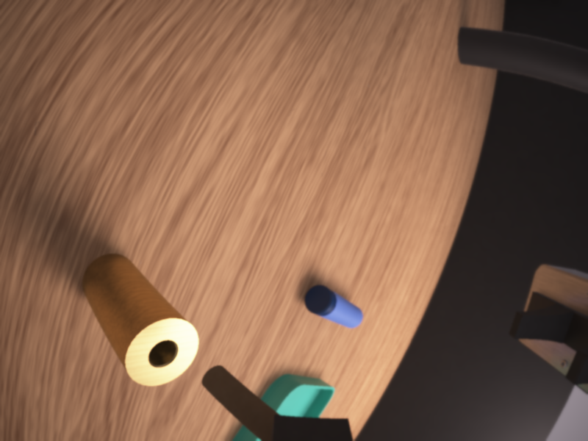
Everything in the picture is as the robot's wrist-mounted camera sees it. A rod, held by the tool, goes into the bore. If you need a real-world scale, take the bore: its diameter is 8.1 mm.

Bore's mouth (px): [163, 354]
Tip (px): [213, 376]
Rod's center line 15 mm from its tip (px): [257, 416]
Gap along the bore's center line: 13.1 mm
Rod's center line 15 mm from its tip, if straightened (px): [257, 416]
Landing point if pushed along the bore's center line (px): [183, 346]

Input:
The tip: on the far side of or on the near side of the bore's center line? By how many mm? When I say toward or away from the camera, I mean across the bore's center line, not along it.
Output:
Far side, 2.8 mm

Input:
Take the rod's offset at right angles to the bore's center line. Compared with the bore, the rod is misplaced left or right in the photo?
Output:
Right

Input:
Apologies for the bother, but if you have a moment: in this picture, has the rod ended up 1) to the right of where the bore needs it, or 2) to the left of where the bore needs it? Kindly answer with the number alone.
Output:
1
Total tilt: 0°
